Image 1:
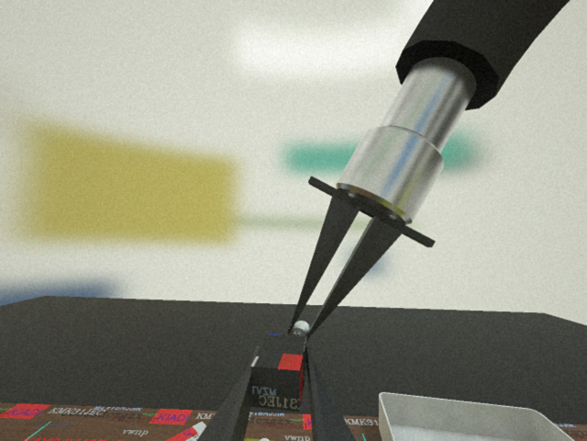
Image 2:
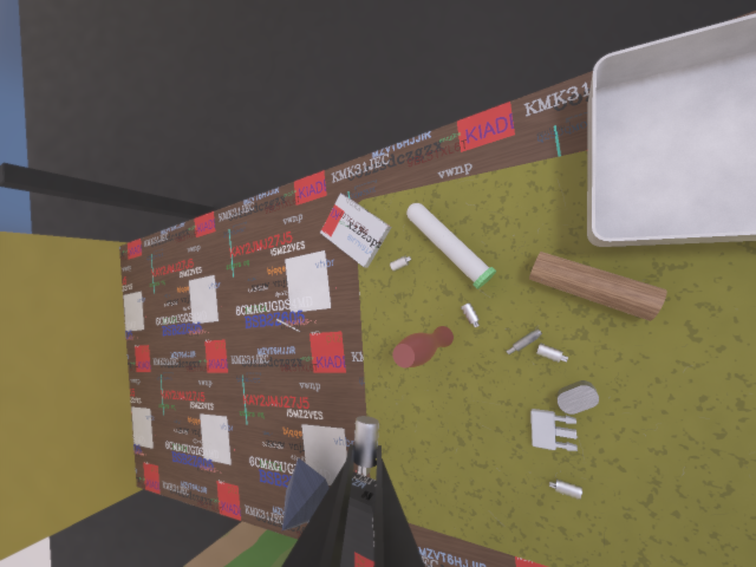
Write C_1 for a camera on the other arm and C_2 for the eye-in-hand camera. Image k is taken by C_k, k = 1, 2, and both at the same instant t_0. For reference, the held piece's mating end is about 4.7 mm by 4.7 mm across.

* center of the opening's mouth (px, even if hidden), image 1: (295, 344)
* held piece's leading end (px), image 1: (296, 337)
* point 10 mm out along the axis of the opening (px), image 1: (297, 338)
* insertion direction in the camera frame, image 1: [-0.15, 0.00, -0.99]
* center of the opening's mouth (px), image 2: (367, 495)
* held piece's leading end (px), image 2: (364, 472)
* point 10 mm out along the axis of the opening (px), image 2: (366, 477)
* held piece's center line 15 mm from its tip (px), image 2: (365, 444)
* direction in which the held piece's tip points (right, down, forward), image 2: [-0.06, 1.00, 0.00]
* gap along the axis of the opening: 0.0120 m
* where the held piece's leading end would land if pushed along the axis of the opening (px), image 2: (364, 494)
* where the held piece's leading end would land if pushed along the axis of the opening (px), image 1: (293, 344)
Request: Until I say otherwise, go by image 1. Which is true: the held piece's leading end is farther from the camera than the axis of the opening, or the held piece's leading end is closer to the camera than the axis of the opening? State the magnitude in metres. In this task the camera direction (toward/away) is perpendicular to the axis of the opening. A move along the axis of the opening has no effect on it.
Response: 0.0004 m farther
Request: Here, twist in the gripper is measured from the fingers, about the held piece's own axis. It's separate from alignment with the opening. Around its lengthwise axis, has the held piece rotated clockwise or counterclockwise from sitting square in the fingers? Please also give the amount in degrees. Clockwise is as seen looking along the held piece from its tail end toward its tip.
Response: Can't tell exactly from this view: probably between 46° clockwise and 10° clockwise. A closer look or another angle would help.
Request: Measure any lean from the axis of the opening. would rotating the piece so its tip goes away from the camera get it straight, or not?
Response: yes
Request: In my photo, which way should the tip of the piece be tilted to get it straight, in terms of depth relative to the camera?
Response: Away from the camera
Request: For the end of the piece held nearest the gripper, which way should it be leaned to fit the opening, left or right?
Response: left
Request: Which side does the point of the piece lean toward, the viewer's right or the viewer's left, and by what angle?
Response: The viewer's left, 4°
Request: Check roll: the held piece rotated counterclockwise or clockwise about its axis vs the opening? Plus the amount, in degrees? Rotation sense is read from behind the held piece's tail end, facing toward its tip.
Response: Hard to tell from this view: probably between 3° clockwise and 34° counterclockwise. I'd look again from closer, or from another side.
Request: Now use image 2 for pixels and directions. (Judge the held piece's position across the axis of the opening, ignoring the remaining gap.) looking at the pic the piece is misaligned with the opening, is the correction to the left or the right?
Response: to the right
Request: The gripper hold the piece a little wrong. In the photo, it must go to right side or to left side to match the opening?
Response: Right side
